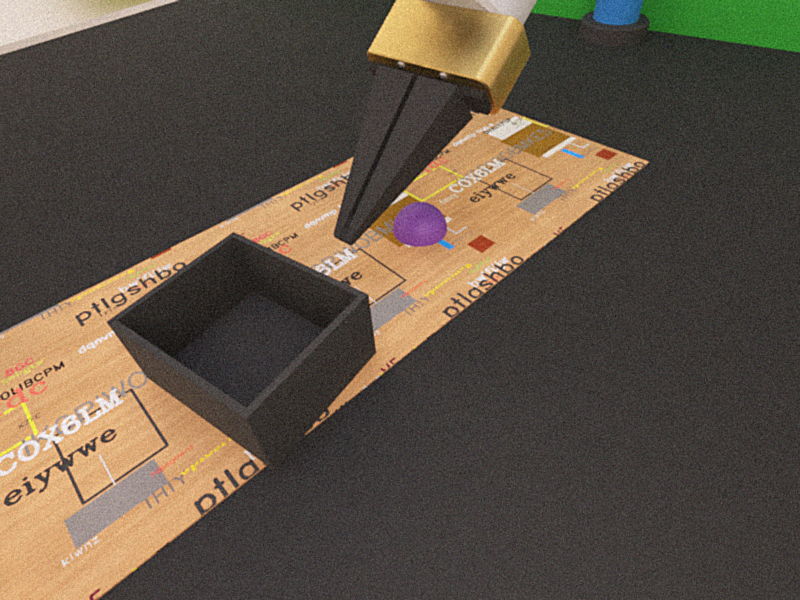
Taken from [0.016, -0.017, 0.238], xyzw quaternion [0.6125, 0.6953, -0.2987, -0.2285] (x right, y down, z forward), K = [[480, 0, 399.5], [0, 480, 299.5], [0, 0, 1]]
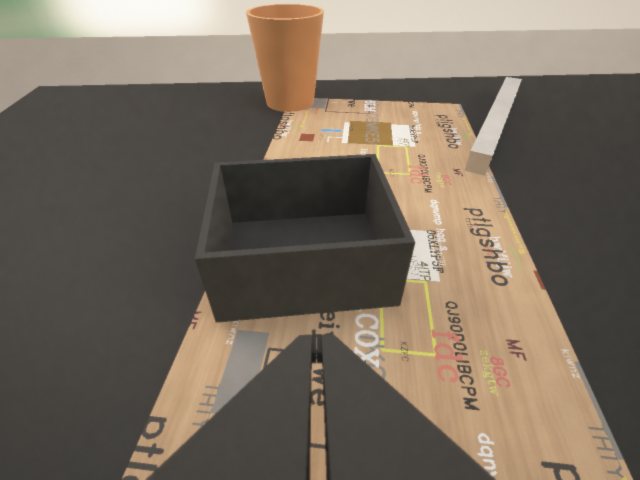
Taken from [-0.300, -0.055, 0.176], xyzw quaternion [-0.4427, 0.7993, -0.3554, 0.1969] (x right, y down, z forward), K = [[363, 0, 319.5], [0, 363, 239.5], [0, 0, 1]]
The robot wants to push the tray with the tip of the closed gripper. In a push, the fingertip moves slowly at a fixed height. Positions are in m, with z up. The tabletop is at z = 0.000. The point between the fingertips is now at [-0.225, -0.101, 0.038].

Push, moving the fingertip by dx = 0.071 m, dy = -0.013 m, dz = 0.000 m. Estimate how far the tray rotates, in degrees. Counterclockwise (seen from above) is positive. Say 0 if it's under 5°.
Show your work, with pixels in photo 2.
The push goes from [316, 339] to [271, 236].
In photo 2, it goes mostly up.
The center of mass is at [303, 237]. Projected to the push's height, it's at [302, 215].
The push's line passes left of the center of mass.
Pushing up, left of the center of mass, turns it clockwise.
Answer: -15
